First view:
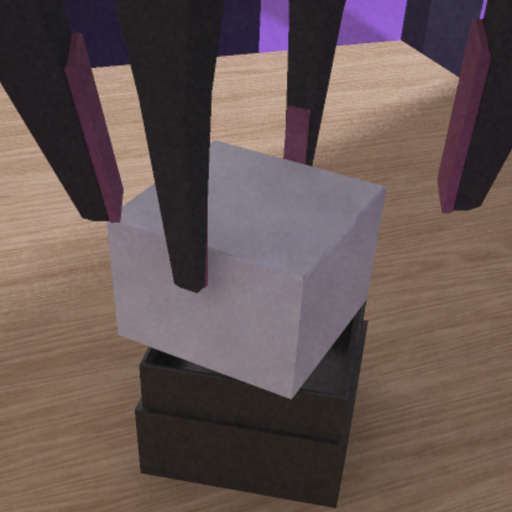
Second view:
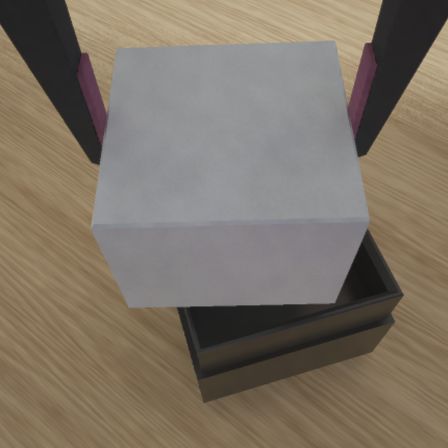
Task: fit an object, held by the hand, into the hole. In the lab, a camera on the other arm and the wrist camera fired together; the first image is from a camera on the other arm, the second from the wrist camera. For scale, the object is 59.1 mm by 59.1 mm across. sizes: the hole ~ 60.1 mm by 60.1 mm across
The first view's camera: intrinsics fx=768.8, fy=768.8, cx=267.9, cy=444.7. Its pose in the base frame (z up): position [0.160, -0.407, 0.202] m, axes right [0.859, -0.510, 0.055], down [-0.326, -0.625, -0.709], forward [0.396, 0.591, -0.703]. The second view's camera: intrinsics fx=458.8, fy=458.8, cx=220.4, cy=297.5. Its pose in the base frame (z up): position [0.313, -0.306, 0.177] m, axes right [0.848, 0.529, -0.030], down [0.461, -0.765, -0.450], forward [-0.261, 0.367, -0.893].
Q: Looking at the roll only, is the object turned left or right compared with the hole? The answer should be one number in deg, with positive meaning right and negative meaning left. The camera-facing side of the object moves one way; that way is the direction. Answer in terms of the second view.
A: -16
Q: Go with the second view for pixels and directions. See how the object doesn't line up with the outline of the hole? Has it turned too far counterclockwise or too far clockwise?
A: clockwise
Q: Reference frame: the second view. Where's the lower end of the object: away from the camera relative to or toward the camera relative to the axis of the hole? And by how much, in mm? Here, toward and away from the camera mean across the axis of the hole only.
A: 1.4 mm toward
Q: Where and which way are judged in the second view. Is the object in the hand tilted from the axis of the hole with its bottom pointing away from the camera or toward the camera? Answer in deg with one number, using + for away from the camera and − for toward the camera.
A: 0
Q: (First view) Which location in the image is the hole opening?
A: (263, 320)
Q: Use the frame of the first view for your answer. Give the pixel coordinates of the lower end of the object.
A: (248, 317)
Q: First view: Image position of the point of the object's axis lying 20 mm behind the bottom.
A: (250, 263)
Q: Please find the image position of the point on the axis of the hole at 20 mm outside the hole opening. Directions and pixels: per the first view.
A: (266, 268)
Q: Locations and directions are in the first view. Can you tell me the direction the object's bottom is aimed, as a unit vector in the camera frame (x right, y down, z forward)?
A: [-0.05, 0.71, 0.70]
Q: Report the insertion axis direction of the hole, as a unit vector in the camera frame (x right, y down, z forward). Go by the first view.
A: [-0.05, 0.71, 0.70]
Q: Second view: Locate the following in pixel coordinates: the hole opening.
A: (267, 236)
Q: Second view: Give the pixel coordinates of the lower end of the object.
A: (229, 222)
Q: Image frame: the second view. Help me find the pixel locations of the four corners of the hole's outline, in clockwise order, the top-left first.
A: (159, 191), (317, 151), (390, 288), (205, 341)
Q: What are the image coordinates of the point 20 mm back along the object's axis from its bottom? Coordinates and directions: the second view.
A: (228, 180)
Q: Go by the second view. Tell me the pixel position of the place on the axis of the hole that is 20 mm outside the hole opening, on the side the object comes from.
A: (271, 198)
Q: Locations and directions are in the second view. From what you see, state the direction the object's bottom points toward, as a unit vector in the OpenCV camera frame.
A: [0.03, 0.45, 0.89]
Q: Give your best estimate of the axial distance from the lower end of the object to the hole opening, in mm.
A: 8.9
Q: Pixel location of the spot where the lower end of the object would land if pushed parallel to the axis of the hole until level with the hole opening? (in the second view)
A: (229, 238)
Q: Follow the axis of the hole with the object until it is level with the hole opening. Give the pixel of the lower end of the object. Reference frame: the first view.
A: (247, 339)
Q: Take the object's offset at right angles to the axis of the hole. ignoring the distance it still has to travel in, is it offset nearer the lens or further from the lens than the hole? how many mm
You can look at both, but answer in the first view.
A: nearer the lens, 11.6 mm
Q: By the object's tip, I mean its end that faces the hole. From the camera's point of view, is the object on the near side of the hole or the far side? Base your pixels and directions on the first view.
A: The near side.
